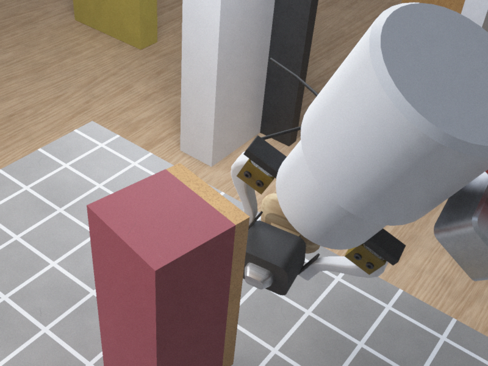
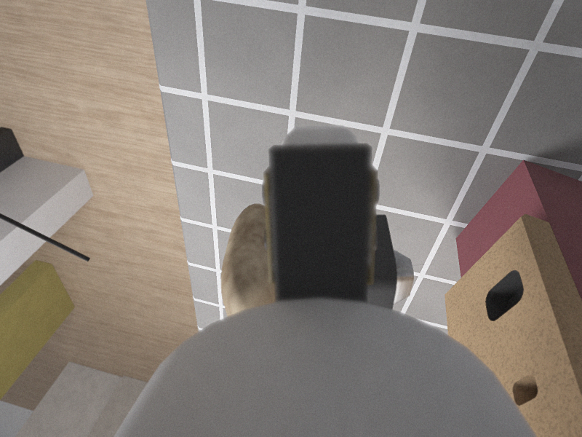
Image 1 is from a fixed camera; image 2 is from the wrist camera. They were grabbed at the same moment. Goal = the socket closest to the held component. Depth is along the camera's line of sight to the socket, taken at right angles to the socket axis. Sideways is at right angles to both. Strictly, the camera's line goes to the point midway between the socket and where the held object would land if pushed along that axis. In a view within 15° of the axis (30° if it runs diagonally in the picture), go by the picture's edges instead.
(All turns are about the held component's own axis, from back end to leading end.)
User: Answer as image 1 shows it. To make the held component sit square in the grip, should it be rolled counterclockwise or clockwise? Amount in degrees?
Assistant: clockwise, 25°
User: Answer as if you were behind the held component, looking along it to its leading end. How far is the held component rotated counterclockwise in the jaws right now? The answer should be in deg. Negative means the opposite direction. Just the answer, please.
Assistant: -25
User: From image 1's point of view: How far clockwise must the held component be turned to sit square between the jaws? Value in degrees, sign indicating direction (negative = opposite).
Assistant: 25
